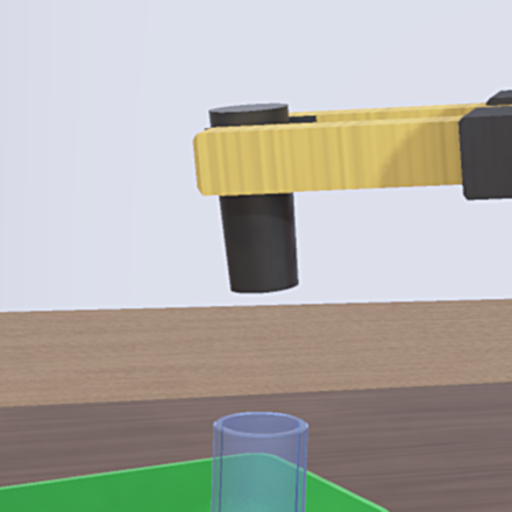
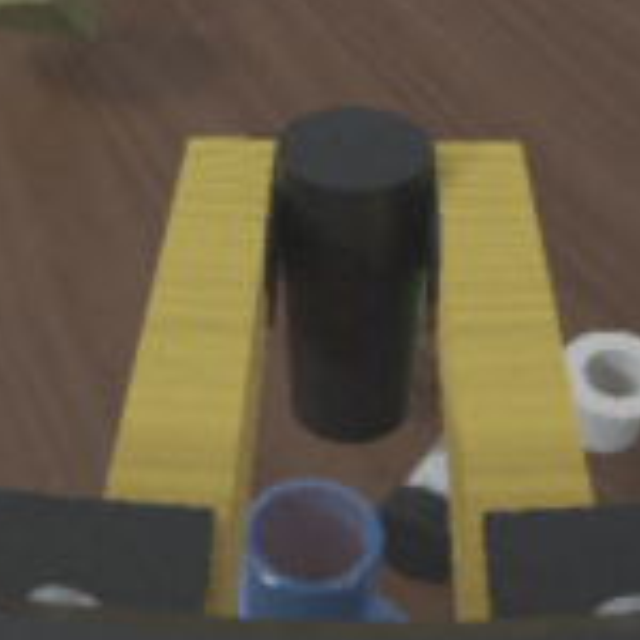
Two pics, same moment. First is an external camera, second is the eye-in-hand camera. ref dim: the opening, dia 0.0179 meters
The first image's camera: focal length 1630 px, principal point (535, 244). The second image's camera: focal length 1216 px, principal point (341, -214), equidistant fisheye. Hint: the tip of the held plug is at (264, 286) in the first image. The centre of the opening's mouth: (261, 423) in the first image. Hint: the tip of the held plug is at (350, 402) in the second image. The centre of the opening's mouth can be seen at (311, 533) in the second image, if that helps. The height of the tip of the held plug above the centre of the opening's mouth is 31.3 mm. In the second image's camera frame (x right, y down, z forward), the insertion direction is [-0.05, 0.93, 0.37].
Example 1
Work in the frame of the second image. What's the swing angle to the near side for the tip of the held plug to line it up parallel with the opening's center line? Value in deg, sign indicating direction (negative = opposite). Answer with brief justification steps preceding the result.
Tip at (350, 402)
30 mm back along its center line: (353, 225)
If it were straight, that would be at (365, 243)
The difference has a component of 18.5 px to the far side
At about 5.68 px/mm, that's 18.5 / 5.68 = 3.3 mm
Its tail end leans asin(3.3 / 30) = 6° that way, so its tip points to the near side
So: -6

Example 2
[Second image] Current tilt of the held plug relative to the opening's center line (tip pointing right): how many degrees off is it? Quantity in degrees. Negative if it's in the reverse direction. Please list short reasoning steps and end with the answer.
Tip at (350, 402)
30 mm back along its center line: (353, 225)
If it were straight, that would be at (365, 243)
The difference has a component of 13.2 px left
At about 8.52 px/mm, that's 13.2 / 8.52 = 1.5 mm
Its tail end leans asin(1.5 / 30) = 3° that way, so its tip points right
So: 3

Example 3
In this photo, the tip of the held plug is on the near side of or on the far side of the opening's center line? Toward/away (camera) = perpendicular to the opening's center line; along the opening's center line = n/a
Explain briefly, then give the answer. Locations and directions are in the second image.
The second image: tip at (350, 402), opening at (311, 533)
The first image: tip at (264, 286), opening at (261, 423)
Let g be the gap along the axis, d the offset away from the second image's camera, and s the offset to the right in the second image
s ≈ 3.9 mm
In the second image it looks 18.2 mm out along the axis: 0.54 g + 0.84 d - 0.02 s = 18.2
In the first image it looks 31.3 mm out along the axis: 0.97 g + 0.08 d + 0.24 s = 31.3
Solving: g = 31.2 mm, d = 1.7 mm
So: far side

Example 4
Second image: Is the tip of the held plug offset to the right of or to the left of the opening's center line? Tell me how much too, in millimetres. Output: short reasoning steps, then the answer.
Tip at (350, 402), opening at (311, 533)
Gap along the axis ≈ 31.3 mm
Pushed straight in, it lands at (338, 527)
Its miss has a component of 26.5 px right
Scale that way ≈ 6.76 px/mm
Offset = 26.5 / 6.76 = 3.9 mm
So: 3.9 mm right

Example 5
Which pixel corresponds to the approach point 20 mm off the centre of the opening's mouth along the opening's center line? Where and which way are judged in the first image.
(264, 338)

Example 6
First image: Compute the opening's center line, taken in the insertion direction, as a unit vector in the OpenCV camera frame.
[-0.06, 0.99, 0.14]

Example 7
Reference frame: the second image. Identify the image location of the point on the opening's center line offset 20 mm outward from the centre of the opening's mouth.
(316, 457)

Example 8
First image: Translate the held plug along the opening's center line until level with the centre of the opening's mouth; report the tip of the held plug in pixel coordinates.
(260, 418)

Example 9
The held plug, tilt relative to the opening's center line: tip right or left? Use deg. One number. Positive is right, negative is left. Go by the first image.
7
